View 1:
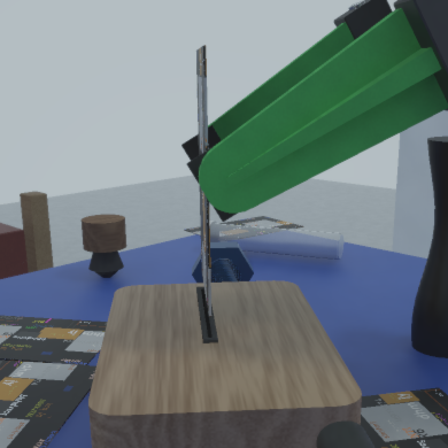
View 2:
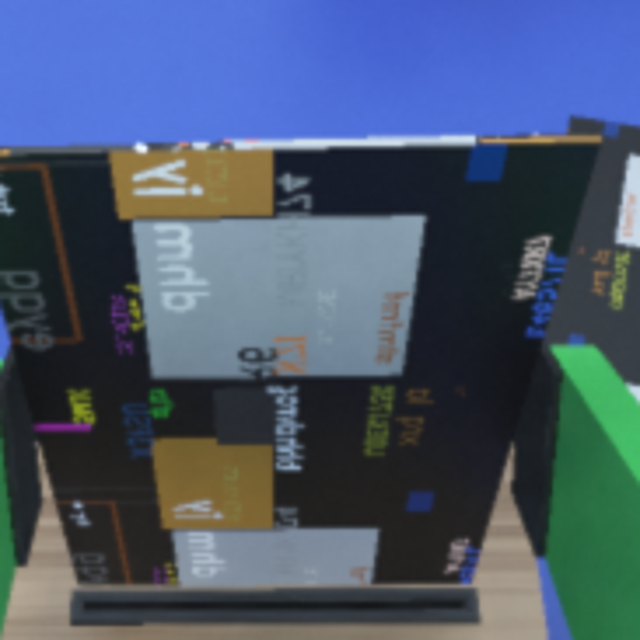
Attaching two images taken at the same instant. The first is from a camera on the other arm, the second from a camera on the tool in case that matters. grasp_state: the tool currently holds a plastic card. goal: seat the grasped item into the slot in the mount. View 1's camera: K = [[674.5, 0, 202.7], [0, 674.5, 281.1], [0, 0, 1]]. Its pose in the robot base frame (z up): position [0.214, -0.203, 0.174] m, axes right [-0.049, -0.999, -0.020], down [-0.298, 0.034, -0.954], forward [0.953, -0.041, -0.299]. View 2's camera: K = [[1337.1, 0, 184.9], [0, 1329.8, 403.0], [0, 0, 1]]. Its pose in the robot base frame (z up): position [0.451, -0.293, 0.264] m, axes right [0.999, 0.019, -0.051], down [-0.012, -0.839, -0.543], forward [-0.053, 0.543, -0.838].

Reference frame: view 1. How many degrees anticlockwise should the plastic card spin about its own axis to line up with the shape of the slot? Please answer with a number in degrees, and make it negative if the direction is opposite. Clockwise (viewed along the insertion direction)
0
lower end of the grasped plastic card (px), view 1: [206, 291]
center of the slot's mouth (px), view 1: [206, 309]
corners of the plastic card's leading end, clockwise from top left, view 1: [201, 271], [203, 271], [211, 315], [208, 315]
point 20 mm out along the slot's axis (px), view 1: [205, 258]
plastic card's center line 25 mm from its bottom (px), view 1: [204, 225]
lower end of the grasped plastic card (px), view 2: [273, 582]
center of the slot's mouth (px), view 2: [273, 603]
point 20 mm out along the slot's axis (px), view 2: [273, 540]
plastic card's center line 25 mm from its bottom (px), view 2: [273, 494]
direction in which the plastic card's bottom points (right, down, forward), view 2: [0.05, 0.55, 0.84]
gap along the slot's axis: 7.3 mm
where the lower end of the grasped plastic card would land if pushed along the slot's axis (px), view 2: [272, 604]
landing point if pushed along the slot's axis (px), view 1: [206, 309]
